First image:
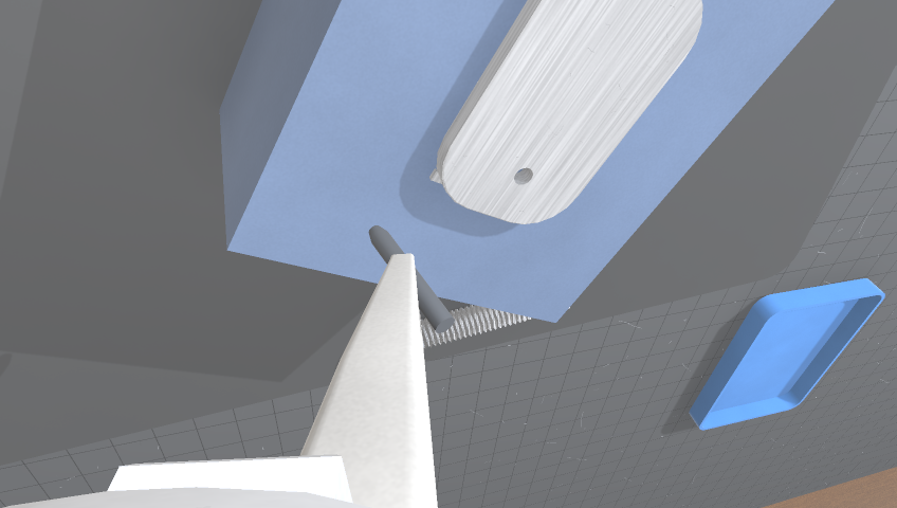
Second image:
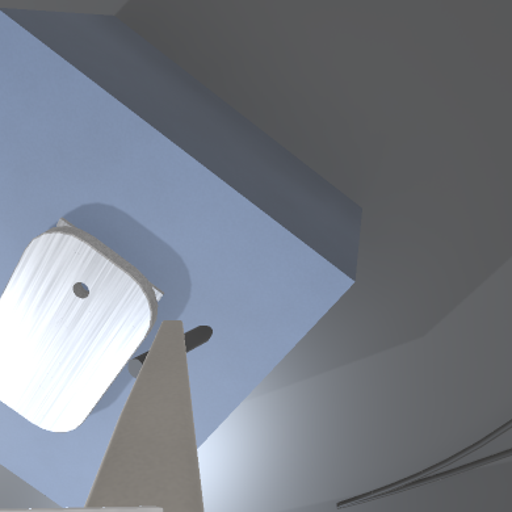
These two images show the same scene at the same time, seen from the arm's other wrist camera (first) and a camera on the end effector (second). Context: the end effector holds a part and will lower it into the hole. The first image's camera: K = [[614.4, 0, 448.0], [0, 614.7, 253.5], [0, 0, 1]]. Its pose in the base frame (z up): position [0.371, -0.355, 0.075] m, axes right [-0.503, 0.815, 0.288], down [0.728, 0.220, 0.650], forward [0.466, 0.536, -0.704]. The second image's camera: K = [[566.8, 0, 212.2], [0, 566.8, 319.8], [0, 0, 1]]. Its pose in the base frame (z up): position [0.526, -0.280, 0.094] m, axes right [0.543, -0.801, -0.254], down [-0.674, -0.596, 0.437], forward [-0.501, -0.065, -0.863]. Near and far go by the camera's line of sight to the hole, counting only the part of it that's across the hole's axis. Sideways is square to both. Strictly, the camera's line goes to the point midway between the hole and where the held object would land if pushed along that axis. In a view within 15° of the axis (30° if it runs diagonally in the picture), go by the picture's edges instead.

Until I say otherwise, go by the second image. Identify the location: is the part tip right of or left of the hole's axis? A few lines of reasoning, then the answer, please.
Tip at (207, 331), hole at (81, 290)
Gap along the axis ≈ 11.2 mm
Pushed straight in, it lands at (218, 313)
Its miss has a component of 118.8 px right
Scale that way ≈ 3.36 px/mm
Offset = 118.8 / 3.36 = 35.4 mm
Final answer: right
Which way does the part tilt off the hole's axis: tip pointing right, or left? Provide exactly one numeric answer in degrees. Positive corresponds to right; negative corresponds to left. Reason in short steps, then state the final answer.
Tip at (207, 331)
30 mm back along its center line: (141, 366)
If it were straight, that would be at (173, 390)
The difference has a component of 39.6 px left
At about 4.33 px/mm, that's 39.6 / 4.33 = 9.1 mm
Its tail end leans asin(9.1 / 30) = 18° that way, so its tip points right
Final answer: +18
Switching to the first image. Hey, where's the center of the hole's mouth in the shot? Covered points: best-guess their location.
(523, 176)
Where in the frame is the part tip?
(374, 230)
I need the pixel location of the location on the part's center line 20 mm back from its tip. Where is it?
(416, 287)
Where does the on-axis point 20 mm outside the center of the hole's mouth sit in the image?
(553, 221)
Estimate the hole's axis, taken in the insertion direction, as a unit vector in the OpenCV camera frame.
[-0.29, -0.65, 0.70]
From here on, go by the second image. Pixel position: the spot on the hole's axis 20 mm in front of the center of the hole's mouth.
(48, 318)
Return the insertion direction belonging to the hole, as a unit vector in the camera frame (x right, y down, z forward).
[0.25, -0.44, 0.86]
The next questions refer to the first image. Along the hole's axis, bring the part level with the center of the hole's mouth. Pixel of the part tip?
(365, 202)
